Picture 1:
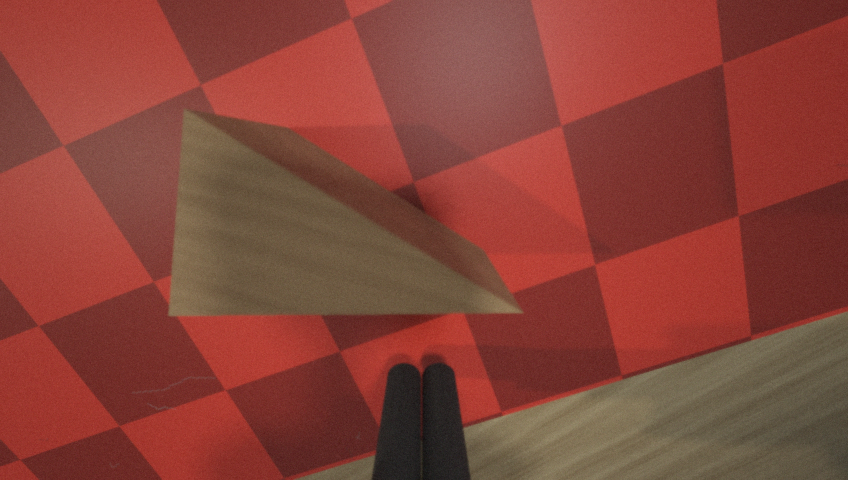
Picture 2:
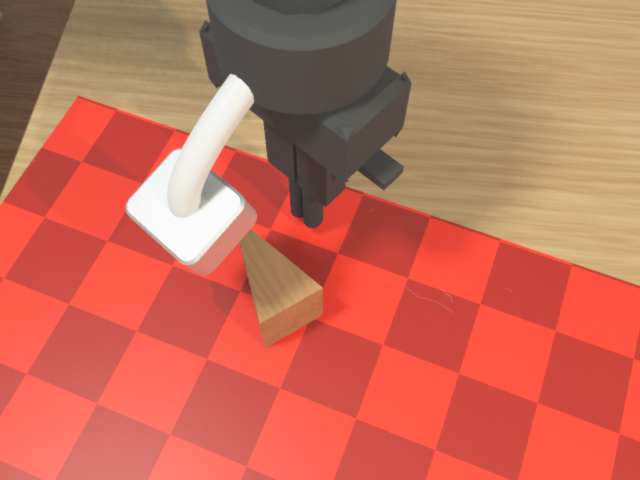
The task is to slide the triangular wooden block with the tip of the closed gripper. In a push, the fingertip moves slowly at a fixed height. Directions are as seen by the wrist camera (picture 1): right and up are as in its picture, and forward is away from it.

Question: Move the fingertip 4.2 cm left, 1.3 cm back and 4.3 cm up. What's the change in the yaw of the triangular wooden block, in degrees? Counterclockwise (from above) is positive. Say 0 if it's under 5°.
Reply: -19
